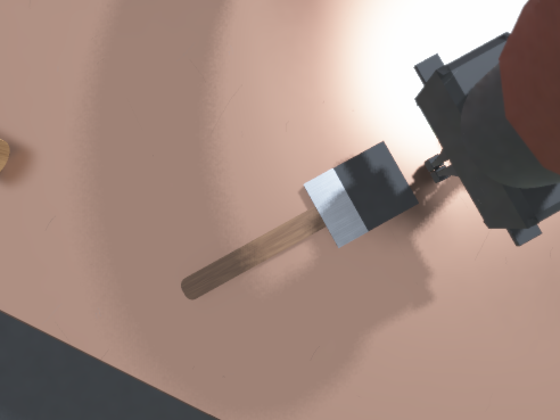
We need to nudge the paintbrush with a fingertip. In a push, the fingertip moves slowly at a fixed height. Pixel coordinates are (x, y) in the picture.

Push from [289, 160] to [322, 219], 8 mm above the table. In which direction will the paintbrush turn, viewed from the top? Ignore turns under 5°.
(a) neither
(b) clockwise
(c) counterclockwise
a
